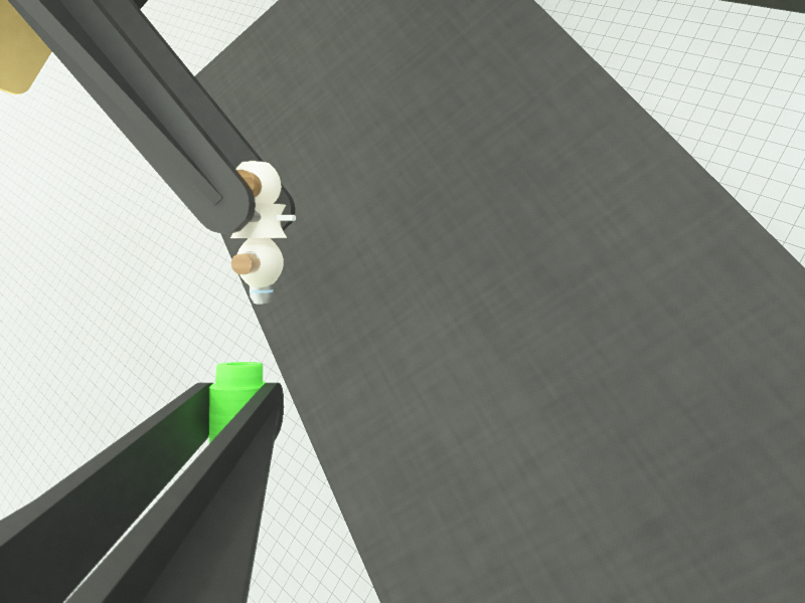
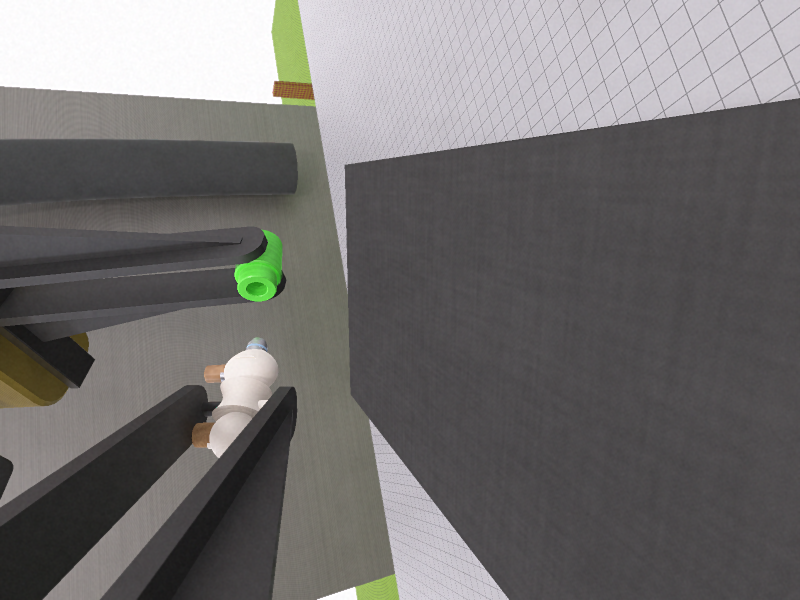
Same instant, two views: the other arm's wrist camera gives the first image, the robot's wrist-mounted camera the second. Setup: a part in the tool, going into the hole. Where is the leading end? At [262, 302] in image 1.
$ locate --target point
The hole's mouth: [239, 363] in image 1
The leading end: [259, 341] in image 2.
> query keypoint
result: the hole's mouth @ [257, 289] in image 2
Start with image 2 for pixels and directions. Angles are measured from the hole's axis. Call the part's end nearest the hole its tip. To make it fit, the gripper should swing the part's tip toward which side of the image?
Left

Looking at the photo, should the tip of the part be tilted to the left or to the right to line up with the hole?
To the left.

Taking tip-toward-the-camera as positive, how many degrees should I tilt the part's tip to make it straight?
-3 degrees

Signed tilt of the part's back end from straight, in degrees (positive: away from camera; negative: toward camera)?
+3°

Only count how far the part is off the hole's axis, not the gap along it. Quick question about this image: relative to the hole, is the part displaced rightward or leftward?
It's displaced rightward.

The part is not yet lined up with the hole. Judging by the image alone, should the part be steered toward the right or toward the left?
Toward the left

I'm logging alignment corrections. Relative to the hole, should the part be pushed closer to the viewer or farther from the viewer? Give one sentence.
It should be pushed closer to the viewer.

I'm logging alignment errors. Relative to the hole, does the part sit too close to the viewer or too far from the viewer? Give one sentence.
It sits too far from the viewer.
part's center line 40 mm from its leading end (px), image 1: [255, 165]
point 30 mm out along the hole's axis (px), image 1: [241, 264]
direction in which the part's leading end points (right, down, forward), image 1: [0.01, 0.99, 0.13]
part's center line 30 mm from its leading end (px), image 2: [238, 422]
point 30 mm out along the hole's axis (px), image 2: [251, 358]
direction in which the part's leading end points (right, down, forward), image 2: [0.01, -0.75, 0.67]
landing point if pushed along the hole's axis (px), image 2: [261, 301]
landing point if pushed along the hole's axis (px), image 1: [261, 364]

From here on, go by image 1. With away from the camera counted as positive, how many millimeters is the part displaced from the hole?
-3 mm

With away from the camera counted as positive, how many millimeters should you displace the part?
3 mm
